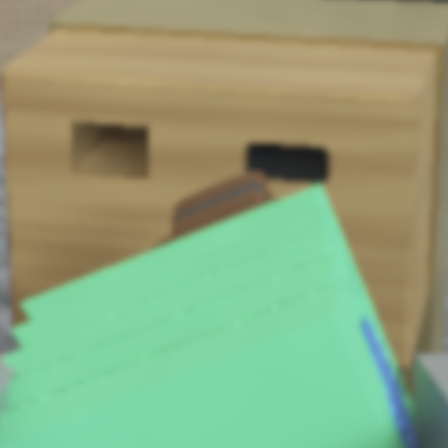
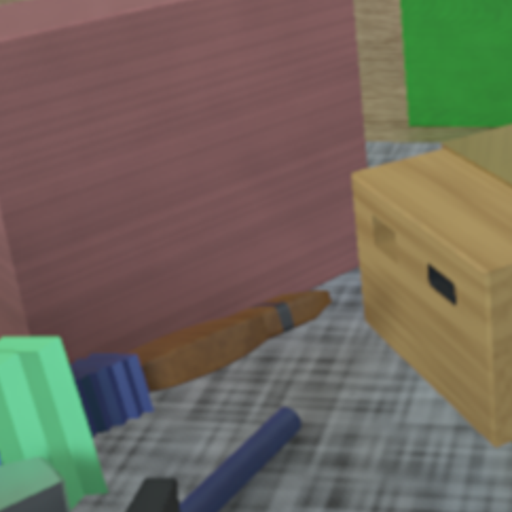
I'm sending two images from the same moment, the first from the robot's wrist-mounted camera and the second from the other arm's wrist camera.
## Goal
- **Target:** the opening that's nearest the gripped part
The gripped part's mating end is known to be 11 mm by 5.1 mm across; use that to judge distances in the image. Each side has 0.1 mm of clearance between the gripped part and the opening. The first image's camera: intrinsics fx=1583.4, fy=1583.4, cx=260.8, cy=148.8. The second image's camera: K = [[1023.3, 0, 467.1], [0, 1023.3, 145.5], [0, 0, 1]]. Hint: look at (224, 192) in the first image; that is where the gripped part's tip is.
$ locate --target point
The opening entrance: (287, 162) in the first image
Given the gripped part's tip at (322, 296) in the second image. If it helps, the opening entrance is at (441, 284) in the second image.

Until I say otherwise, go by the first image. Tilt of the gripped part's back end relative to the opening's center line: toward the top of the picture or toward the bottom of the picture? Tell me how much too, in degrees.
2° up

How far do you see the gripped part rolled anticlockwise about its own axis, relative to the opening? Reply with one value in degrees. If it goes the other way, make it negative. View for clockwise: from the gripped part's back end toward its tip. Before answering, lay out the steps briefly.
Across its tip, its midline runs from (201, 200) to (246, 183)
Matched to the opening, that would run from (200, 191) to (248, 192)
So it's rolled about 23° anticlockwise
Answer: +23

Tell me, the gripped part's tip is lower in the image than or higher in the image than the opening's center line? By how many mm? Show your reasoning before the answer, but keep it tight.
Tip at (224, 192), opening at (287, 162)
Gap along the axis ≈ 23.2 mm
Pushed straight in, it lands at (263, 134)
Its miss has a component of 27.3 px toward the top of the picture
Scale that way ≈ 7.36 px/mm
Offset = 27.3 / 7.36 = 3.7 mm
Answer: 3.7 mm higher

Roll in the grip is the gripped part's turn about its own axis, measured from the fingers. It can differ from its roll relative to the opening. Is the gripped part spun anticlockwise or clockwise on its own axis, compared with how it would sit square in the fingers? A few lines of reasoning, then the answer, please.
Across its tip, its midline runs from (201, 200) to (246, 183)
Square in the fingers, that would run from (200, 191) to (248, 192)
So it's rolled about 23° anticlockwise
Answer: Anticlockwise

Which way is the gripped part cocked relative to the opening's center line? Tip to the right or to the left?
Left

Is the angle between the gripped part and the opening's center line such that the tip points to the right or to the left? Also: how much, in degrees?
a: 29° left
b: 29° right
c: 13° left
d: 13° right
c
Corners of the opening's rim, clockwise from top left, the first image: (244, 140), (330, 146), (329, 185), (244, 179)
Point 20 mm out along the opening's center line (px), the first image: (255, 214)
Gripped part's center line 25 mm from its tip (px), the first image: (223, 264)
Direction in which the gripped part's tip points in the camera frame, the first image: [-0.02, -0.26, 0.96]
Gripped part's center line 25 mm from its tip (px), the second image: (201, 347)
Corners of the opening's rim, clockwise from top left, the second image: (426, 260), (455, 283), (457, 308), (428, 284)
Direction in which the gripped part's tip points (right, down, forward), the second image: [0.72, -0.25, 0.65]
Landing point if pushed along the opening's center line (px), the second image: (432, 261)

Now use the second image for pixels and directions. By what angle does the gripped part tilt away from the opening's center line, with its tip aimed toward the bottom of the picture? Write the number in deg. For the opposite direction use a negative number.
-5

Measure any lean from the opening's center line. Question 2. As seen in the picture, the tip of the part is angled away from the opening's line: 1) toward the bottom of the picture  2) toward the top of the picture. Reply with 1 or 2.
2

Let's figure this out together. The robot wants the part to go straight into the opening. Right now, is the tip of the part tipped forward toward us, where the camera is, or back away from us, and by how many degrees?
Back away from us, 12 degrees.

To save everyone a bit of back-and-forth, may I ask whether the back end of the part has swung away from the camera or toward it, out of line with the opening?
Toward
